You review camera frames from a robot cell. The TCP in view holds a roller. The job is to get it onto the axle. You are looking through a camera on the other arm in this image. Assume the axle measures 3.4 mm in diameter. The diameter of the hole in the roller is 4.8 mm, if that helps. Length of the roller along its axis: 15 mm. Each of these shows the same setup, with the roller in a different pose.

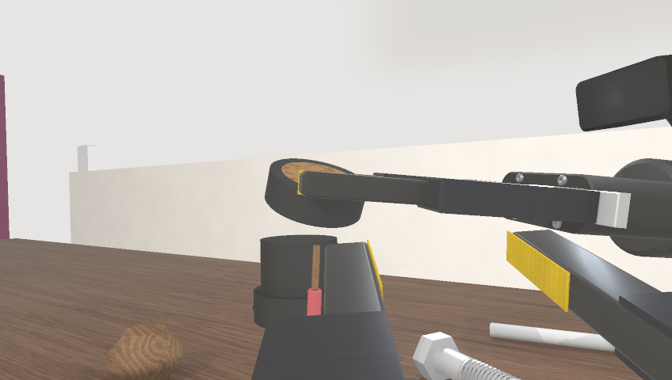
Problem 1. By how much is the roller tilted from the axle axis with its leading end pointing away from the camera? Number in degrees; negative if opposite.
17
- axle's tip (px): (316, 245)

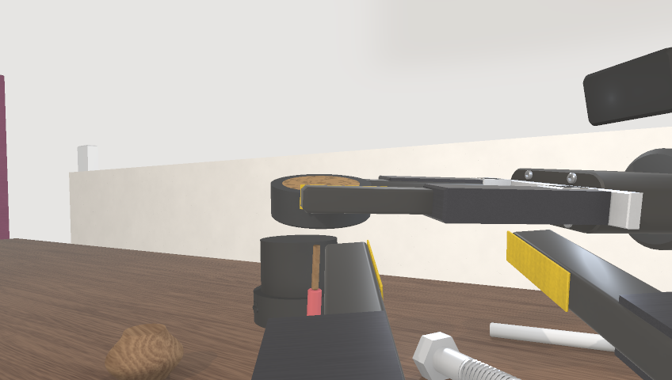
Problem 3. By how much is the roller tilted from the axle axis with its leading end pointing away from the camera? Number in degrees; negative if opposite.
9
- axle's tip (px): (316, 245)

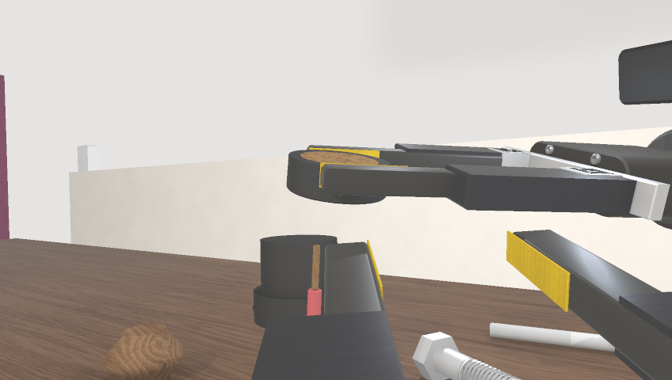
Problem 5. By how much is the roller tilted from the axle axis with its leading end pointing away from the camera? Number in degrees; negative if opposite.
10
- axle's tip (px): (316, 245)

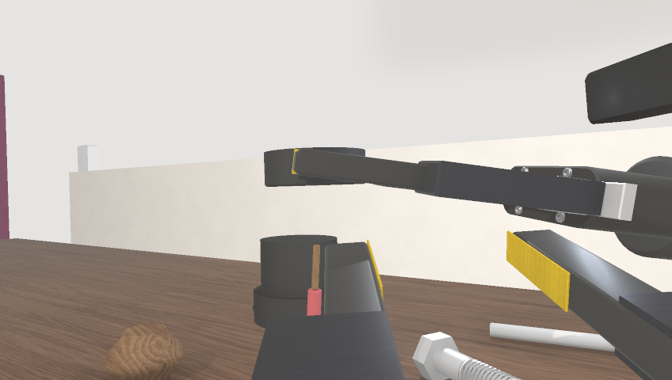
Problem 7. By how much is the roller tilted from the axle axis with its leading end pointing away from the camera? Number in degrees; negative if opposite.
-3
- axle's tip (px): (316, 245)

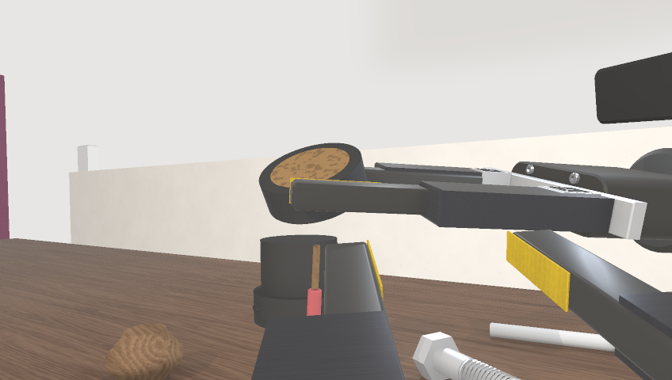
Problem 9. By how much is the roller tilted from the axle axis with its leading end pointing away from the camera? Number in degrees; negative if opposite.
25
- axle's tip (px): (316, 245)

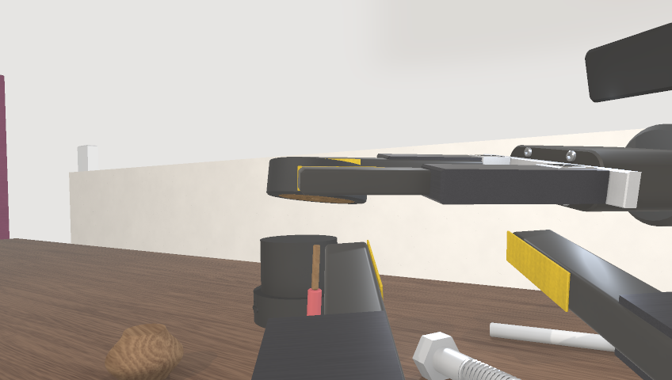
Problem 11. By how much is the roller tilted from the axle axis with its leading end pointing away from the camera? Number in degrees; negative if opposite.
-9
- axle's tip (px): (316, 245)

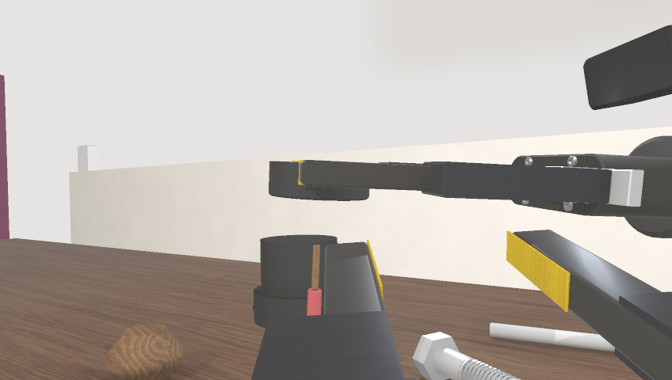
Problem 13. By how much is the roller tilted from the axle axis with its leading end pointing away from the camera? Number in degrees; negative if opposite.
0
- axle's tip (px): (316, 245)

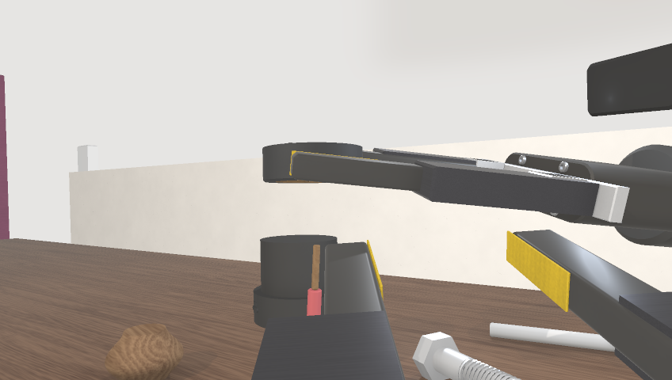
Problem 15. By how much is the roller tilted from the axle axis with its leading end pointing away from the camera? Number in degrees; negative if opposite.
-4
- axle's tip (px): (316, 245)
